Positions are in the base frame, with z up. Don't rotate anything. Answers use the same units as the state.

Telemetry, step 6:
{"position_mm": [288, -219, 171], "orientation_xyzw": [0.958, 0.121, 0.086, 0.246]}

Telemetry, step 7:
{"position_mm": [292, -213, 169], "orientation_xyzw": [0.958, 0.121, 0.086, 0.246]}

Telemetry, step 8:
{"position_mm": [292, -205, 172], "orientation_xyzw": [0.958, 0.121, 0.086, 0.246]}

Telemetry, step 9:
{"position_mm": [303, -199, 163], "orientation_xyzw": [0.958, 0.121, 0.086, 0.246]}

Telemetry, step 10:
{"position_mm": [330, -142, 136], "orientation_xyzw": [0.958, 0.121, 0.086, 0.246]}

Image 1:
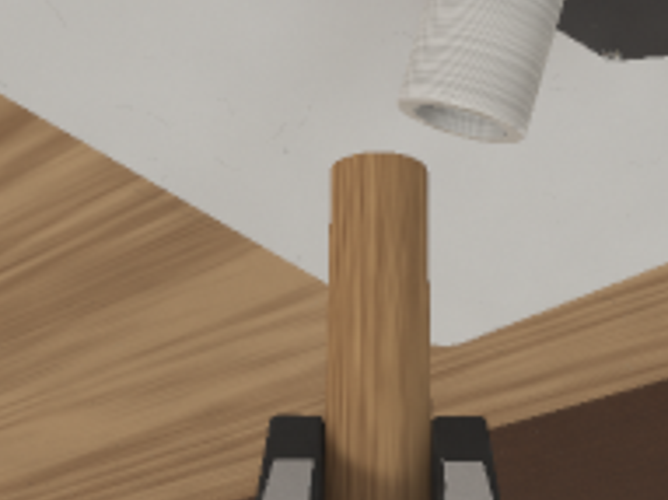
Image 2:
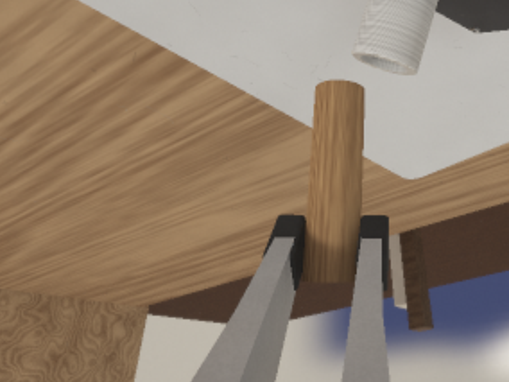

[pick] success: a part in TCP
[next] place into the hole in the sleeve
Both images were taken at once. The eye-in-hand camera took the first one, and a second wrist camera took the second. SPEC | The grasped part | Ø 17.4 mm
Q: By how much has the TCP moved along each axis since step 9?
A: [27, 57, -27]
